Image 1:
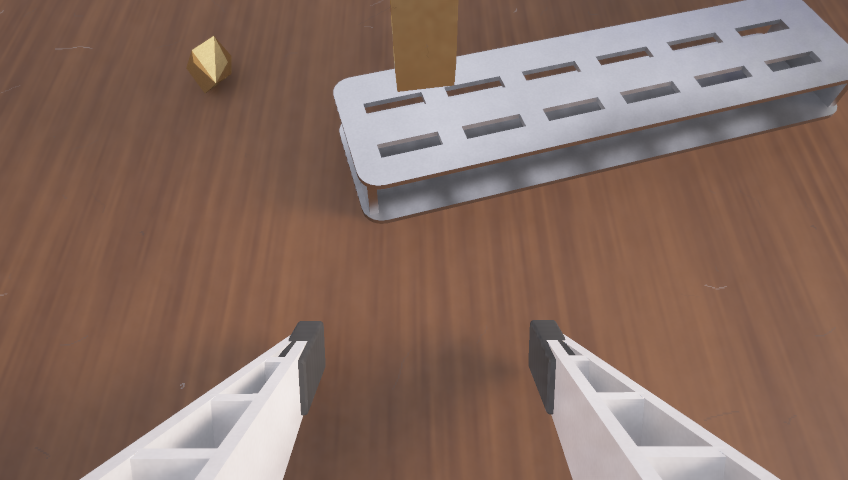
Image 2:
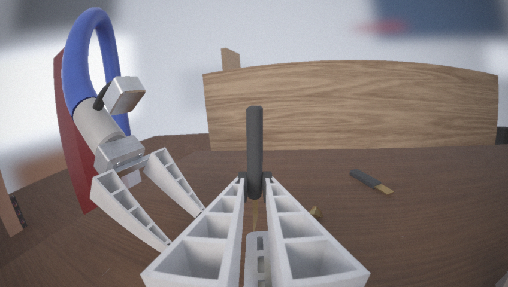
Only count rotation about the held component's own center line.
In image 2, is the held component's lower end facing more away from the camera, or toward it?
Away
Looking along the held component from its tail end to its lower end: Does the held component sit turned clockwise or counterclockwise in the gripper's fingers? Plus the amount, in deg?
Clockwise, 7 degrees
